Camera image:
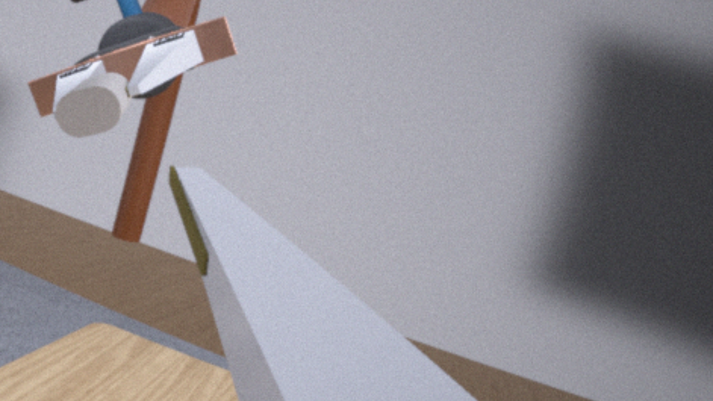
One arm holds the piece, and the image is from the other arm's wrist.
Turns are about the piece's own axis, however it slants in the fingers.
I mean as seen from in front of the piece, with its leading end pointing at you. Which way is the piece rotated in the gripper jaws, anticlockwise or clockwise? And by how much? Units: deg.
4° clockwise
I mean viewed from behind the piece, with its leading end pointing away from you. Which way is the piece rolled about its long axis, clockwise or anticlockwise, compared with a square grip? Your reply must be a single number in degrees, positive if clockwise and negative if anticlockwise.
-4
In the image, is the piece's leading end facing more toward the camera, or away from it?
toward
